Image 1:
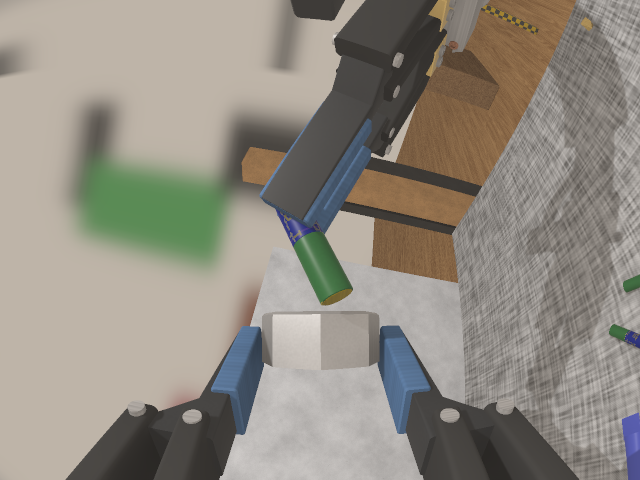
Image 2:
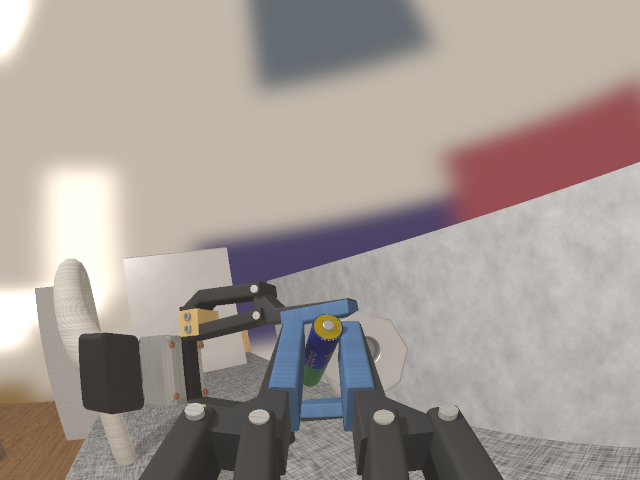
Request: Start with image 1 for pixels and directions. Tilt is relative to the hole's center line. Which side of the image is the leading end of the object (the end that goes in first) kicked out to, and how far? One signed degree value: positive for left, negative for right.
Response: -25°
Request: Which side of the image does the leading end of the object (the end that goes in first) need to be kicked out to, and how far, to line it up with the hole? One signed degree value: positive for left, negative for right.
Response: 25°
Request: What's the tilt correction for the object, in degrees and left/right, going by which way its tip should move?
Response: 25° left
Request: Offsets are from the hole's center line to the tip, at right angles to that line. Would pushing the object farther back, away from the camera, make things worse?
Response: No
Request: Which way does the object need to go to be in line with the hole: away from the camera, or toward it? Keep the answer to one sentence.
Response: It needs to go away from the camera.
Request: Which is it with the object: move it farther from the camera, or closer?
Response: Move it farther from the camera, 28 mm.
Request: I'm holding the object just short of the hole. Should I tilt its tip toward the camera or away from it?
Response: Away from the camera.
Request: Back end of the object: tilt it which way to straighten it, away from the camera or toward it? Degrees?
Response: Toward the camera, 11°
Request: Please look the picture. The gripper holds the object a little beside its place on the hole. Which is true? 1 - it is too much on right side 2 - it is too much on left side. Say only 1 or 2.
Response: 1
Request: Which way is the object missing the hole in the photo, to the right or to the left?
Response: It's missing it to the right.
